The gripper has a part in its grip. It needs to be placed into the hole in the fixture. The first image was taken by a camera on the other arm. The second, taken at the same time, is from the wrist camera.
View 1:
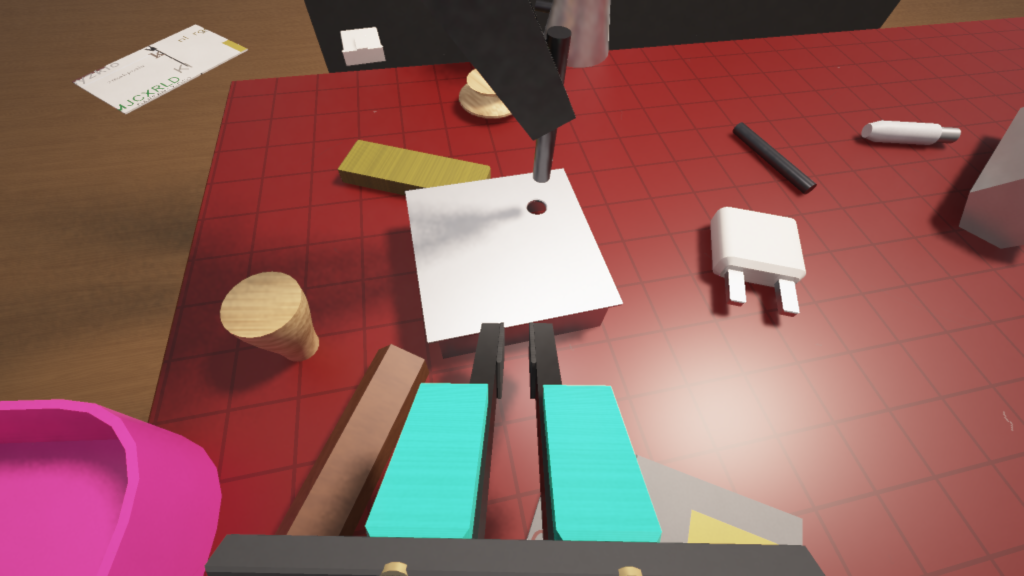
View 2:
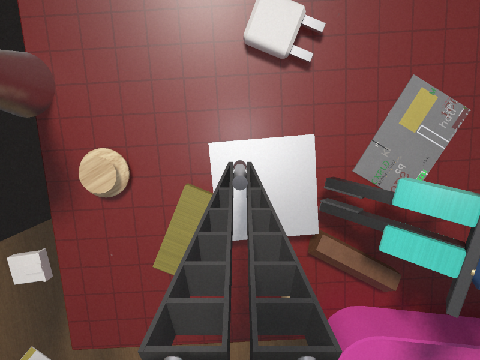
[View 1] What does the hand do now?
It's lined up and straight, so push it straight in.
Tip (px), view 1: [541, 176]
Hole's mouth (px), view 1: [536, 206]
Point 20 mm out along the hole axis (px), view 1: [540, 172]
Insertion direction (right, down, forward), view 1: [-0.04, 0.53, 0.84]
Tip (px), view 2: [239, 169]
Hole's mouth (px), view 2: [239, 166]
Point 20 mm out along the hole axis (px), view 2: [239, 170]
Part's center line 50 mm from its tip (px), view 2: [240, 180]
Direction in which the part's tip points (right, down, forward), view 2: [0.00, -0.15, 0.99]
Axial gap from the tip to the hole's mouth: 17.5 mm
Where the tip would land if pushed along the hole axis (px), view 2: [239, 166]
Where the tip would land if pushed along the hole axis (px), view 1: [537, 206]
